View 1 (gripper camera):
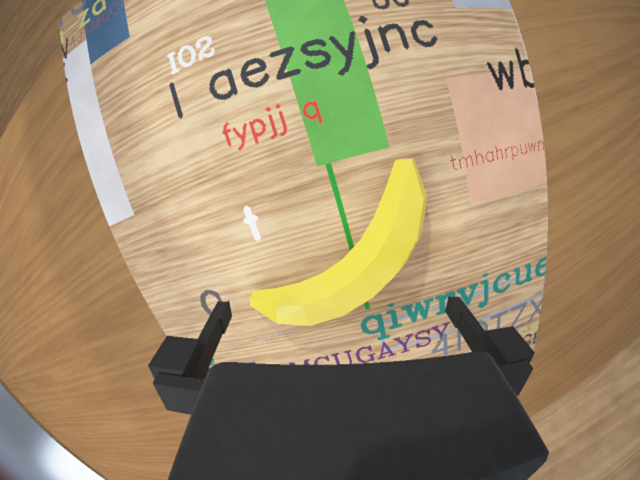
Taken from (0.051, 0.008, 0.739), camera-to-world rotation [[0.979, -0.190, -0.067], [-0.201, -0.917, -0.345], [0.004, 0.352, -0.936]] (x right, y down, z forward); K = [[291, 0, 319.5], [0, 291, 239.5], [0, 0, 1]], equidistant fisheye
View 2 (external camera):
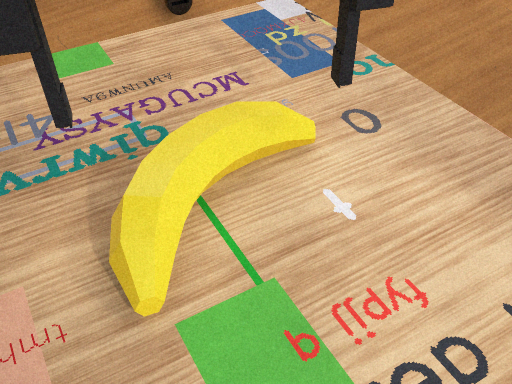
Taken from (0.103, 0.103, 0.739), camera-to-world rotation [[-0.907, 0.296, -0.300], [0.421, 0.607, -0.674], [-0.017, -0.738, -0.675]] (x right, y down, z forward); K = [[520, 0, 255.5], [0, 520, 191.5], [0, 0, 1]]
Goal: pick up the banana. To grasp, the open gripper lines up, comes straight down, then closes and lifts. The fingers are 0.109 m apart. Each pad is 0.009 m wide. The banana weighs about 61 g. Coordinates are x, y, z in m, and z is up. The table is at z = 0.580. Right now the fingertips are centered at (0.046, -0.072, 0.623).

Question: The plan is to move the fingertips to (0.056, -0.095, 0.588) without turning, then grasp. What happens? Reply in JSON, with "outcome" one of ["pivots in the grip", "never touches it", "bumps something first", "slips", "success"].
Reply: {"outcome": "bumps something first"}

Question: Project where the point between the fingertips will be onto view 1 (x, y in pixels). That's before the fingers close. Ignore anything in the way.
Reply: (360, 305)
